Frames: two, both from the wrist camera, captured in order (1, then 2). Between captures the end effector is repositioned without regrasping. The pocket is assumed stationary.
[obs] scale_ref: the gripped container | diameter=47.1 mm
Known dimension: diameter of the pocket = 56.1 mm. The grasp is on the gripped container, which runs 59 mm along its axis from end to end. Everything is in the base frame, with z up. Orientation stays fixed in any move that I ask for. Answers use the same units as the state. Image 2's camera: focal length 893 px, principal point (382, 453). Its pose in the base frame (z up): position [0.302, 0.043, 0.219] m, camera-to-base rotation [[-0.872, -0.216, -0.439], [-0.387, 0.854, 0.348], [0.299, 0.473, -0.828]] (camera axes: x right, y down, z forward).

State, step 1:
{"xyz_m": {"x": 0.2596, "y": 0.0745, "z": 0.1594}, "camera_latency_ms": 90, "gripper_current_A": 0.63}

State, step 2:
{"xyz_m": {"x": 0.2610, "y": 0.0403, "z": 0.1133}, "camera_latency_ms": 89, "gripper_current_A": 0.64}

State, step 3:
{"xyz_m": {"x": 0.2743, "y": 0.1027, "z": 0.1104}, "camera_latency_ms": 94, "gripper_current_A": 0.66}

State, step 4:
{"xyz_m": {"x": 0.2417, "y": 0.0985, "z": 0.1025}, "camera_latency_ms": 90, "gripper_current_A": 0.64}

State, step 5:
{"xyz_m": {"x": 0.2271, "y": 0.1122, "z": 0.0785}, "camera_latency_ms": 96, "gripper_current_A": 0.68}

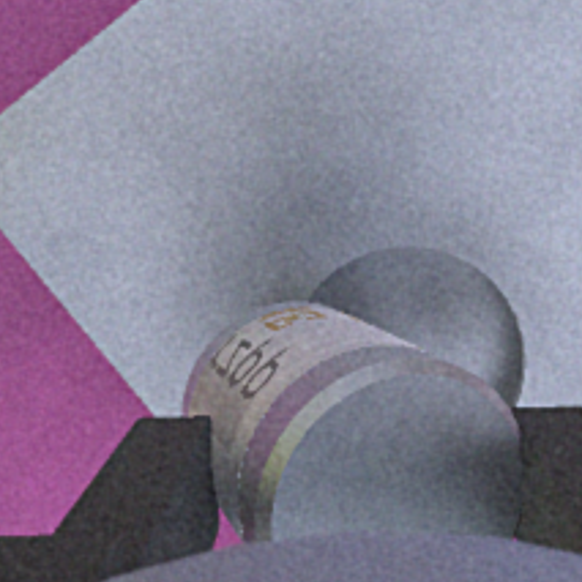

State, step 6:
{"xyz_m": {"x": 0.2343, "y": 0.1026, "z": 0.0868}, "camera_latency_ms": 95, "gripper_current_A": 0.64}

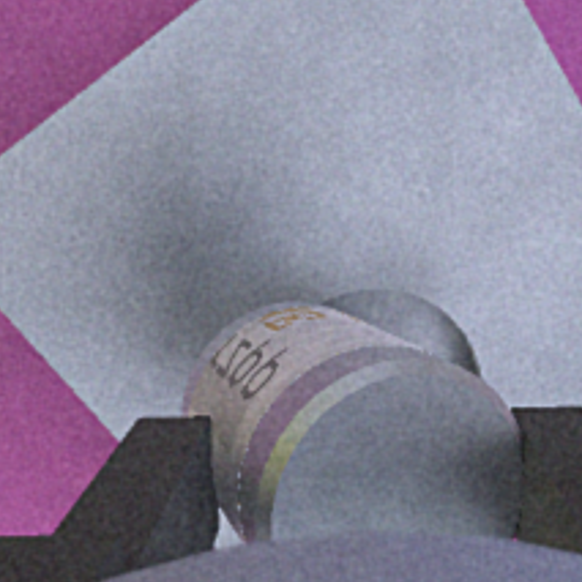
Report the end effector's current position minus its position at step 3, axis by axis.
{"x": -0.0400, "y": -0.0001, "z": -0.0236}
